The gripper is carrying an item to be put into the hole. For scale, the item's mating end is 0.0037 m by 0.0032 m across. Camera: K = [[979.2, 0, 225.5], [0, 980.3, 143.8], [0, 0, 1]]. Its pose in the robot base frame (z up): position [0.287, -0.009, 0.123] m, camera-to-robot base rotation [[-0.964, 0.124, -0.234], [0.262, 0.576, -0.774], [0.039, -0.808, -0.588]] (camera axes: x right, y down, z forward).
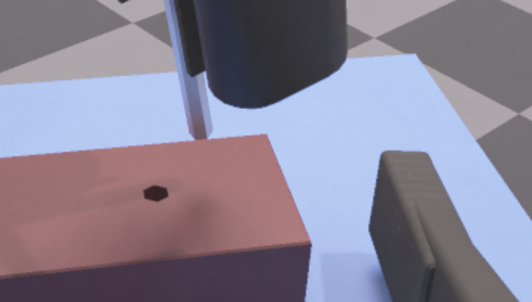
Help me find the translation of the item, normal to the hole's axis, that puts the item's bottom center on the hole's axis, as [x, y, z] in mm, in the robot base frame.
[7.3, 1.1, 0.0]

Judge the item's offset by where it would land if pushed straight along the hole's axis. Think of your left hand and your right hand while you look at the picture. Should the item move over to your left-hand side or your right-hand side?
It should move over to the left-hand side.

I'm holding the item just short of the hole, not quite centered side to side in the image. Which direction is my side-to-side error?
Rightward.

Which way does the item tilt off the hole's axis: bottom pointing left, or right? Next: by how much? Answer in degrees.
9 degrees right

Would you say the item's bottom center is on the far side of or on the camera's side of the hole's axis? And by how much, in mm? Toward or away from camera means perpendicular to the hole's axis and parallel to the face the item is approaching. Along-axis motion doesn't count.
3 mm to the far side

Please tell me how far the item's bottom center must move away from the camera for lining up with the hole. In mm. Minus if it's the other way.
-3

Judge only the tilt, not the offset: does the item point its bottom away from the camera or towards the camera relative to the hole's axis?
away

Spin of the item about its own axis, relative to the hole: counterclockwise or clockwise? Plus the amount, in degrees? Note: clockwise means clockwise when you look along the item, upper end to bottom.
19 degrees counterclockwise

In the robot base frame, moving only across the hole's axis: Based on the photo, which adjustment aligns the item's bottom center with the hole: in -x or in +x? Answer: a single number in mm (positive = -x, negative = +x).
-7

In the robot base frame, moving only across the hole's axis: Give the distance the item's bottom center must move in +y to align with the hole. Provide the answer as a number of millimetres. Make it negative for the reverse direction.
1
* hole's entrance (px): [155, 193]
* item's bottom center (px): [201, 133]
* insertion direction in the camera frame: [-0.04, 0.81, 0.59]
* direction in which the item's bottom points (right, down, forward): [0.11, 0.71, 0.70]
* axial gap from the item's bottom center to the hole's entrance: 10 mm
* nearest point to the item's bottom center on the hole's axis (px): [155, 143]
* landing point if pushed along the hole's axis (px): [200, 182]
